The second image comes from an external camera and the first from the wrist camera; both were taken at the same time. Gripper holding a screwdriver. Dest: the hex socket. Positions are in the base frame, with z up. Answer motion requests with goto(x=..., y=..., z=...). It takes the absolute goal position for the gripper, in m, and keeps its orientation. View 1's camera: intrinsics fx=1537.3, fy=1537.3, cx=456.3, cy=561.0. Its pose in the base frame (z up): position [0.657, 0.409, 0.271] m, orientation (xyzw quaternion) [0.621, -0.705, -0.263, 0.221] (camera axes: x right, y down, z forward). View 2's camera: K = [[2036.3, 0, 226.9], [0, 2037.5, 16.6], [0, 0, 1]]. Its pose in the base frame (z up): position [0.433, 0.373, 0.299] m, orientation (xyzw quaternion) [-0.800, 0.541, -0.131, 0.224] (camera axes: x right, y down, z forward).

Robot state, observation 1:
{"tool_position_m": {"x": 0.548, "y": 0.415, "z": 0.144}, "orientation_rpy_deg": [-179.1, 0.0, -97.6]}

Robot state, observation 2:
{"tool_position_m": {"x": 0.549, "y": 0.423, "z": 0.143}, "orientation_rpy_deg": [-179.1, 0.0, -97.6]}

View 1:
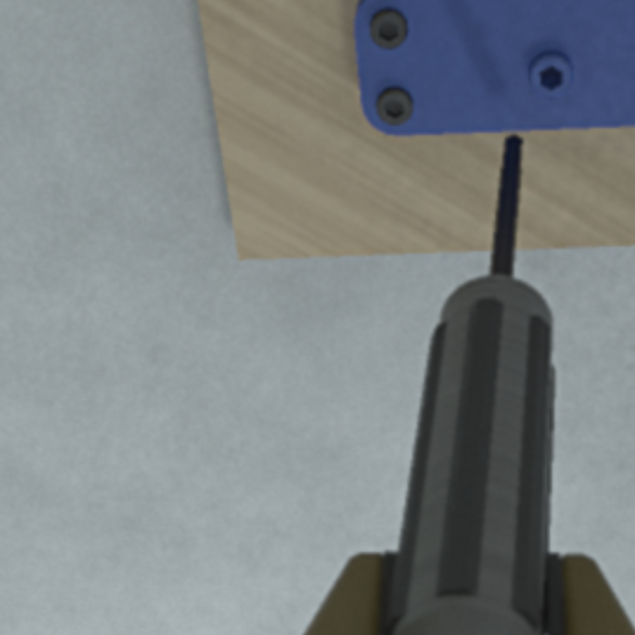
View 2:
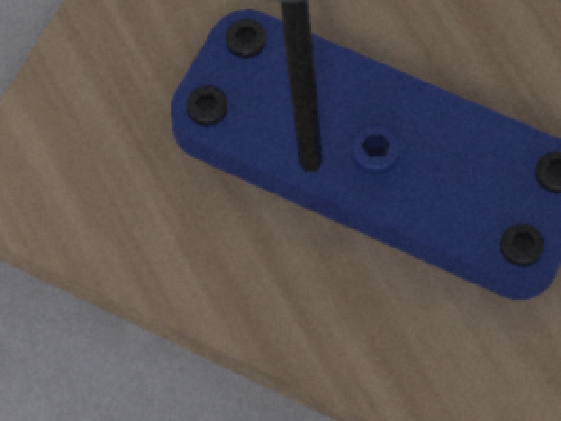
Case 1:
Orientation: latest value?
[-179.1, 0.0, -97.6]
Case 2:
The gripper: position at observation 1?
{"x": 0.548, "y": 0.415, "z": 0.144}
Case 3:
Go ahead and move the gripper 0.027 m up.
goto(x=0.549, y=0.423, z=0.170)
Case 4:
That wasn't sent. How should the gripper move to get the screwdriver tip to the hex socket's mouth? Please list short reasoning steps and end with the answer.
Now at {"x": 0.549, "y": 0.423, "z": 0.143}
Move by {"x": 0.008, "y": -0.007, "z": -0.004}
x: 0.549 + 0.008 = 0.557
y: 0.423 - 0.007 = 0.416
z: 0.143 - 0.004 = 0.139
Final answer: goto(x=0.557, y=0.416, z=0.139)
